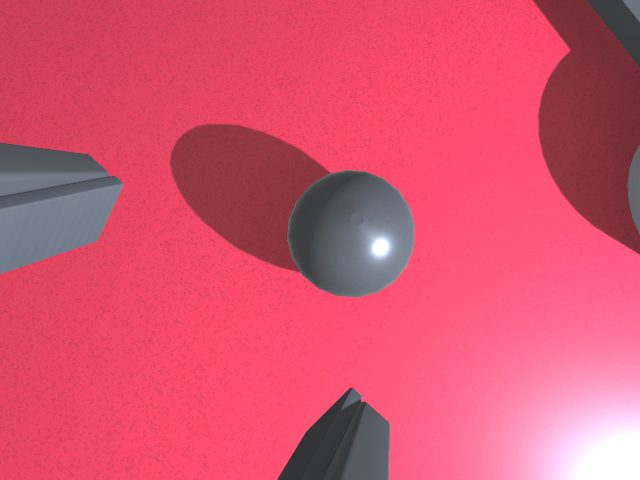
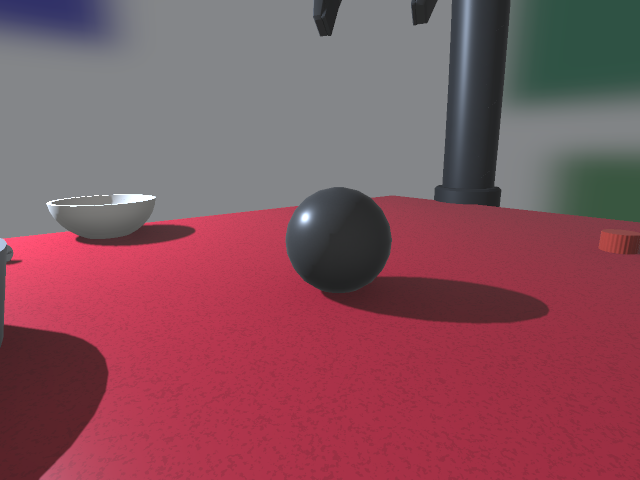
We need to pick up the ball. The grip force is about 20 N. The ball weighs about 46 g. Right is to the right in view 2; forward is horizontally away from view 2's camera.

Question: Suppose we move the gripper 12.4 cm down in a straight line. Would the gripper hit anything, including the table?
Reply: No.
